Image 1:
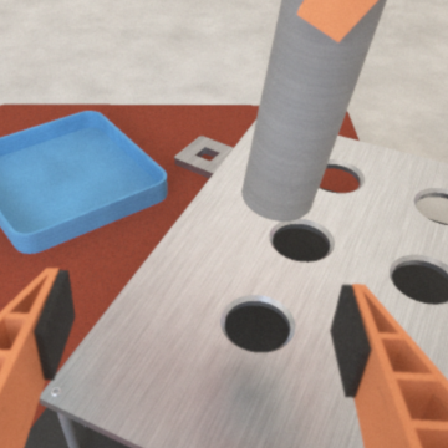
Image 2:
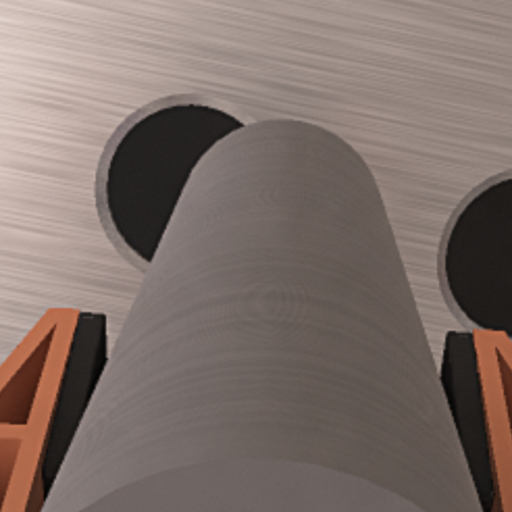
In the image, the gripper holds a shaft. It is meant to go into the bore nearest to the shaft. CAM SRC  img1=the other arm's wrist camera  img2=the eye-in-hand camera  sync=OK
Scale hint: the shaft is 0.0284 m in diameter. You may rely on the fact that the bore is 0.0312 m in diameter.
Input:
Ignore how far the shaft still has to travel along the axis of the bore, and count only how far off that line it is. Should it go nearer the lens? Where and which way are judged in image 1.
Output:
Yes
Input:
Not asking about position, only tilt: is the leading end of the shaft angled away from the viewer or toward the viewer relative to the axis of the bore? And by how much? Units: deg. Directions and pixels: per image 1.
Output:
Away, 5 degrees
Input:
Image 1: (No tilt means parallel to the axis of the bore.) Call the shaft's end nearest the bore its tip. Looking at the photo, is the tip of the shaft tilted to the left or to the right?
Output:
To the left.
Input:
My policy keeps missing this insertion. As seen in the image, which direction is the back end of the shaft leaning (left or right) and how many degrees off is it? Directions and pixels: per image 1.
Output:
Right, 5 degrees
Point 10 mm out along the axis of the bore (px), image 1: [260, 308]
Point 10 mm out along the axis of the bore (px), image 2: [190, 196]
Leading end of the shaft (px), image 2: [280, 223]
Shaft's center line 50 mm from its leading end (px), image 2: [275, 321]
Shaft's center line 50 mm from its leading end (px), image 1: [310, 77]
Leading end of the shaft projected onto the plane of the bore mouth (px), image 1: [259, 302]
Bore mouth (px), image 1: [257, 322]
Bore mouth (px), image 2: [190, 191]
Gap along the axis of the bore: 63.8 mm
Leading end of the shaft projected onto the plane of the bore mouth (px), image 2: [257, 183]
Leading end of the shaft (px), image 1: [277, 195]
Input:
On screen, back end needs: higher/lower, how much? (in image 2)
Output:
Higher, 5°
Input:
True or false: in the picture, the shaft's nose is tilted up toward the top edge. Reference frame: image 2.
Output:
True
